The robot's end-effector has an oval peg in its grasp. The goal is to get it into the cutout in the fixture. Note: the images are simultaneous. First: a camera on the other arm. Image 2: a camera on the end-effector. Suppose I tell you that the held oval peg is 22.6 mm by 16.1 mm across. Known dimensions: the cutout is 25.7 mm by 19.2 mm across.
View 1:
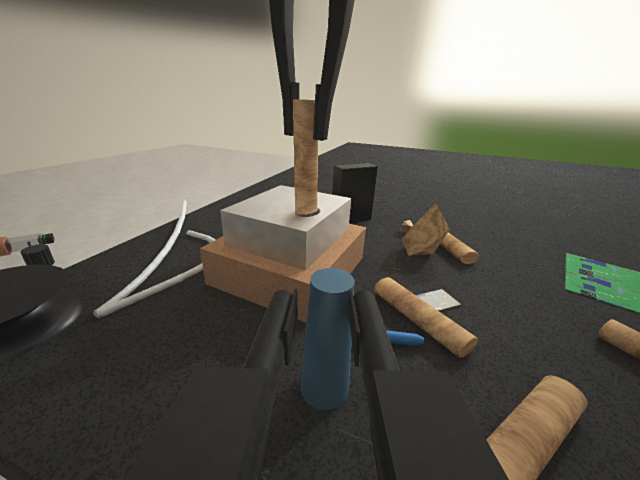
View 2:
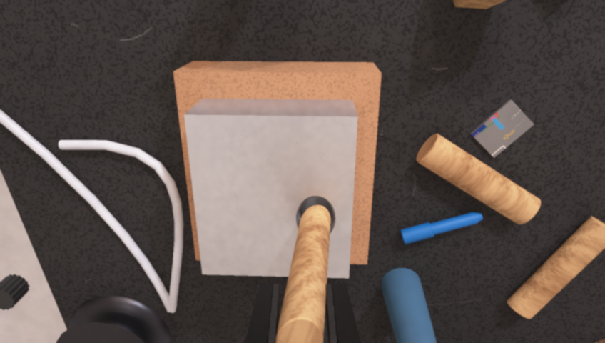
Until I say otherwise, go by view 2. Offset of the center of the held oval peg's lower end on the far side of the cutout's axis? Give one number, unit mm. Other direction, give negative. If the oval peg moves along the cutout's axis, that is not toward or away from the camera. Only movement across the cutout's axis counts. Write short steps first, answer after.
View 2: tip at (315,223), cutout at (315,218)
View 1: tip at (306,211), cutout at (307,211)
Let g be the gap along the axis, d the offset away from view 2's camera, and s the offset to the right in view 2
s ≈ -0.3 mm
In view 2 it looks 2.3 mm out along the axis: 0.49 g + 0.87 d = 2.3
In view 1 it looks 0.0 mm out along the axis: 0.94 g - 0.31 d - 0.17 s = 0.0
Solving: g = 0.7 mm, d = 2.3 mm
Answer: +2.3

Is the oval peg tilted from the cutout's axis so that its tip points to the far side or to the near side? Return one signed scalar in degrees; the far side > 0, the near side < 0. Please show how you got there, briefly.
If it were straight, the oval peg would be seen about 30° from end-on
It's seen about 28° from end-on
Its back end leans 30 - 28 = 2° to the near side, so its tip points to the far side
Answer: +2

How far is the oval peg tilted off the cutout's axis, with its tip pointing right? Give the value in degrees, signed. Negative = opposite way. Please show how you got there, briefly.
Tip at (315,223)
50 mm back along its center line: (307,278)
If it were straight, that would be at (313,282)
The difference has a component of 6.1 px left
At about 2.35 px/mm, that's 6.1 / 2.35 = 2.6 mm
Its back end leans asin(2.6 / 50) = 3° that way, so its tip points right
Answer: +3

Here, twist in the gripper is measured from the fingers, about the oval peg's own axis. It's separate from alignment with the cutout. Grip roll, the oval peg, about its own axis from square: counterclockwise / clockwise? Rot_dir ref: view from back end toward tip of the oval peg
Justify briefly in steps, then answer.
Across its tip, its midline runs from (301,219) to (328,227)
Square in the fingers, that would run from (301,222) to (328,223)
So it's rolled about 17° clockwise
Answer: clockwise

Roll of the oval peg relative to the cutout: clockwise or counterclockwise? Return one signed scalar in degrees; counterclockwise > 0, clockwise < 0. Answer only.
-16

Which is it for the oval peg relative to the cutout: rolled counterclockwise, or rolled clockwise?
clockwise

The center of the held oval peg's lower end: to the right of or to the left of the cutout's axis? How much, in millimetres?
left, 0.3 mm
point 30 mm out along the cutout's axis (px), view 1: (308,177)
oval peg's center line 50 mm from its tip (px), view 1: (306,152)
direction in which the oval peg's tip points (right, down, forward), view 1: [-0.01, 0.92, 0.39]
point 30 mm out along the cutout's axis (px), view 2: (315,250)
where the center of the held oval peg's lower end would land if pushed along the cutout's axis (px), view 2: (315,222)
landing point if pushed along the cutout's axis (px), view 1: (306,212)

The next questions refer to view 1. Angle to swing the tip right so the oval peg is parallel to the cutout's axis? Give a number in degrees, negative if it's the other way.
-1
